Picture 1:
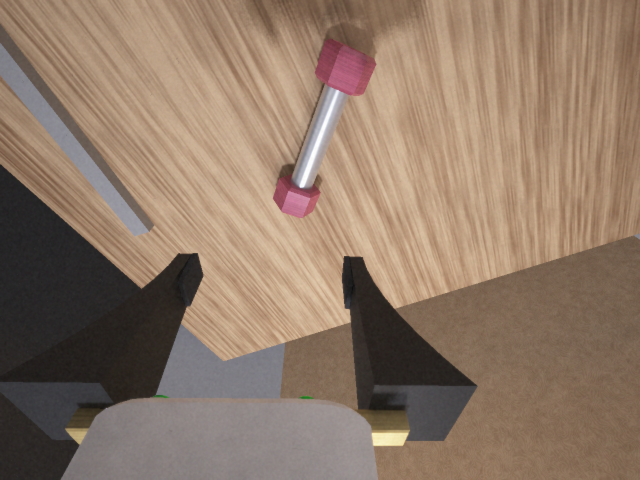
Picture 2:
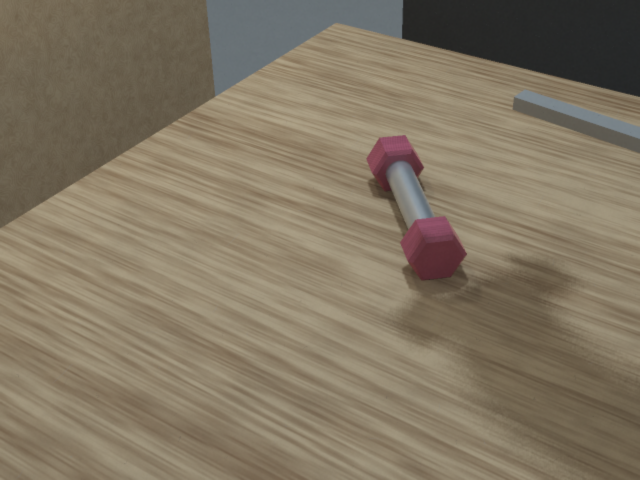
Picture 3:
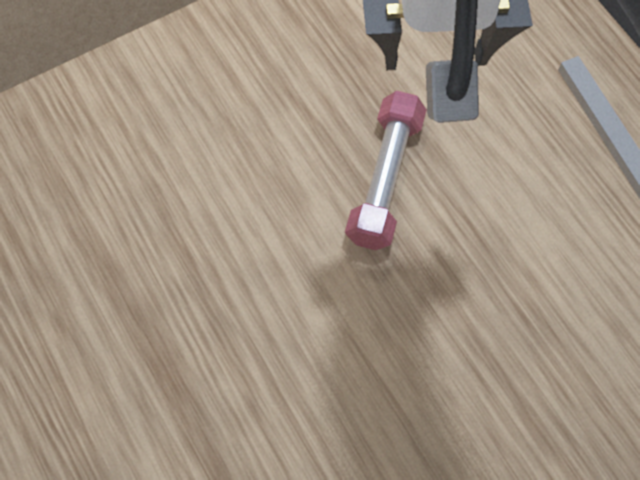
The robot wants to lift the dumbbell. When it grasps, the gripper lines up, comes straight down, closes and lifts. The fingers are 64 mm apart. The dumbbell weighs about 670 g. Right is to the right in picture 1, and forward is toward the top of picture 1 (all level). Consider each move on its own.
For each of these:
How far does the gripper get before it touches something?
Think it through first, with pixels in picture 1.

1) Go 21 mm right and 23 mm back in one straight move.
Path of the gripper's tip: (272, 265) to (318, 300)
Height above the table: 216 mm to 216 mm
Nothing is in the way.
Answer: All the way

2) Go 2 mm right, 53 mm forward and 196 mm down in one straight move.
Path of the gripper's tip: (272, 265) to (295, 71)
Height above the table: 216 mm to 20 mm
After 182 mm, a finger hits the dumbbell at (335, 74).
Answer: About 182 mm

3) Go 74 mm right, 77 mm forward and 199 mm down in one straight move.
Path of the gripper's tip: (272, 265) to (381, 38)
Height above the table: 216 mm to 17 mm
After 204 mm, a finger hits the dumbbell at (333, 59).
Answer: About 204 mm
